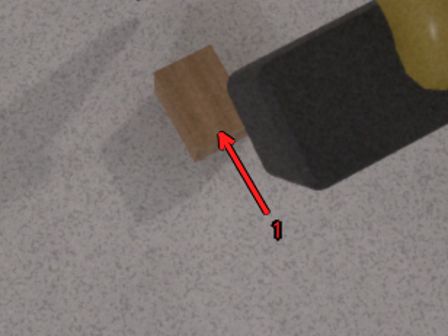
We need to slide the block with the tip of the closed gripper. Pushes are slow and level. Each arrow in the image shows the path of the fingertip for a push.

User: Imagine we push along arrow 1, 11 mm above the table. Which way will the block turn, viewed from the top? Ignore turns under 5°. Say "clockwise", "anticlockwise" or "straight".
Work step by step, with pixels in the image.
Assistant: The push goes from (266, 212) to (221, 134).
In the image, it goes mostly up.
The center of mass is at (202, 104).
The push's line passes through the center of mass.
Pushing up, through the center of mass, slides it with almost no turn.
Answer: straight
